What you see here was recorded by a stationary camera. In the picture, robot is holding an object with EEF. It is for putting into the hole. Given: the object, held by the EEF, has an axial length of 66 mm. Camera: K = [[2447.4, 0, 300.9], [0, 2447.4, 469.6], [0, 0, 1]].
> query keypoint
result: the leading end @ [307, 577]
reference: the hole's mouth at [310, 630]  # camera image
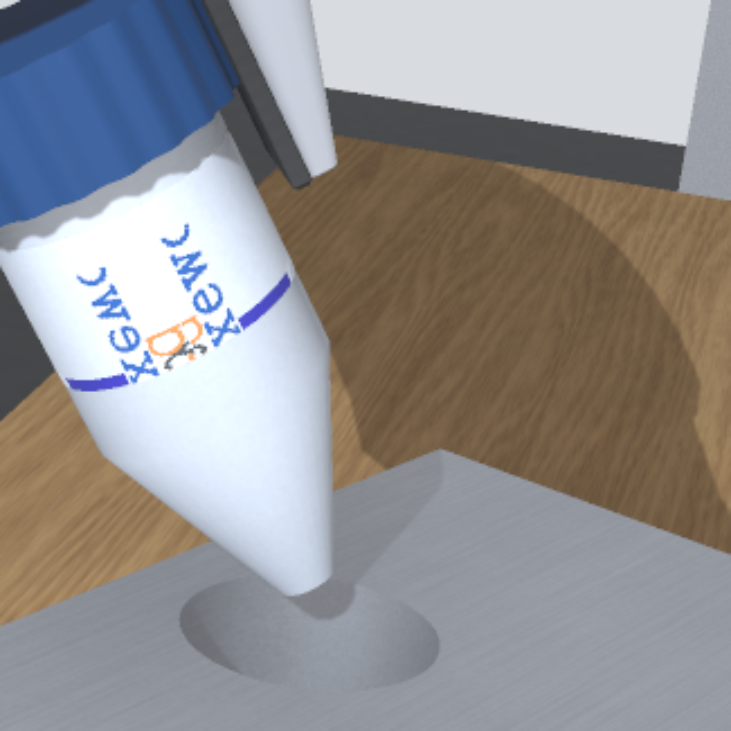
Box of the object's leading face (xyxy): [279, 559, 335, 595]
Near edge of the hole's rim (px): [303, 688]
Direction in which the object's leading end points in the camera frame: [0.41, 0.83, 0.38]
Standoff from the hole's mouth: 3 mm
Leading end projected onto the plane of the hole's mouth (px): [304, 603]

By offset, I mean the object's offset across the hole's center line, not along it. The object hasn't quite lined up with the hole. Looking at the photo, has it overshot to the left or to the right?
It has overshot to the left.

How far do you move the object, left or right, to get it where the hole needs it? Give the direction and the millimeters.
1 mm right

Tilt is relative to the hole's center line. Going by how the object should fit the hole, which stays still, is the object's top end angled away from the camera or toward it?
The top end is angled 5 degrees toward the camera.

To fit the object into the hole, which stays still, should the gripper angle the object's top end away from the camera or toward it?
Angle the top end 5 degrees away from the camera.

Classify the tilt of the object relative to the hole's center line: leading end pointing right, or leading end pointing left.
Right

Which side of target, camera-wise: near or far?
Far.

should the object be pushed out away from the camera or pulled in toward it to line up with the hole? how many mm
pulled in toward the camera, 7 mm
